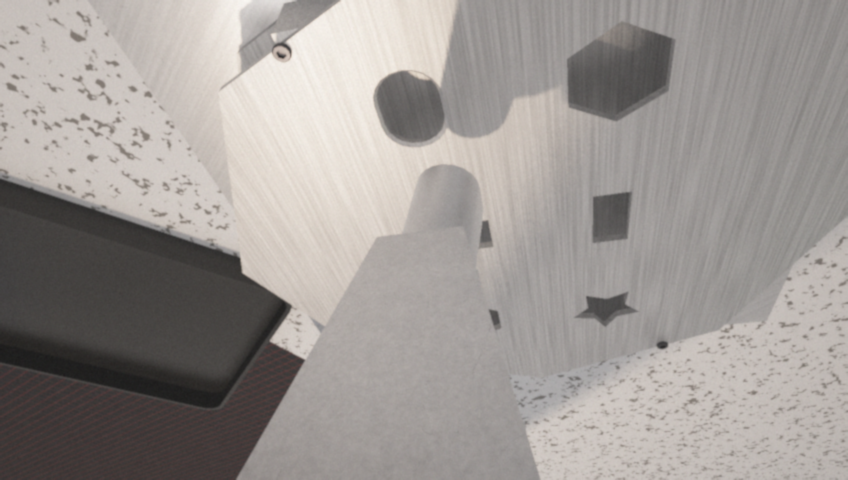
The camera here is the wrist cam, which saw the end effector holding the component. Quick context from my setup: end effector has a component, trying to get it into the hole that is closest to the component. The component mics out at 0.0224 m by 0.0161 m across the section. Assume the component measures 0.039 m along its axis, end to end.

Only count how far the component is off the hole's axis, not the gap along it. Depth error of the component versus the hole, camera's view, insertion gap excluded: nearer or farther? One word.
farther

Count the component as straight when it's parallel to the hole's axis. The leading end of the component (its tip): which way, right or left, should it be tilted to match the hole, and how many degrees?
Left, 8°

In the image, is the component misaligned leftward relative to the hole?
No

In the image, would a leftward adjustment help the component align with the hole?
Yes

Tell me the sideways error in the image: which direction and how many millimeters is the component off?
Right, 10.7 mm

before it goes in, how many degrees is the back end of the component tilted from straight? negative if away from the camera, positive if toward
+4°

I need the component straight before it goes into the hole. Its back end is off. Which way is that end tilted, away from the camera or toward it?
Toward the camera.

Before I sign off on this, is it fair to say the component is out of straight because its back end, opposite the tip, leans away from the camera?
No
